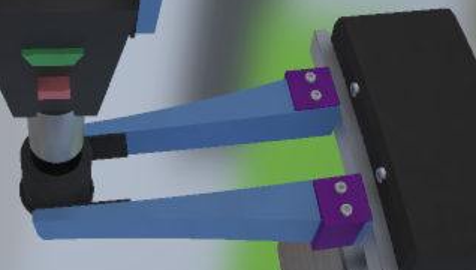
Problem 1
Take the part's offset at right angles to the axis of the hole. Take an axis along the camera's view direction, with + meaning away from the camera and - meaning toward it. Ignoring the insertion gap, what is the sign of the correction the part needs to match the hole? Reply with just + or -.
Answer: +

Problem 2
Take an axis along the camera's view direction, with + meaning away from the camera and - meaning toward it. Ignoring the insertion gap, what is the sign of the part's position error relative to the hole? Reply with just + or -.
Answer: -

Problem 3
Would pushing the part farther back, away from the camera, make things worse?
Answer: No
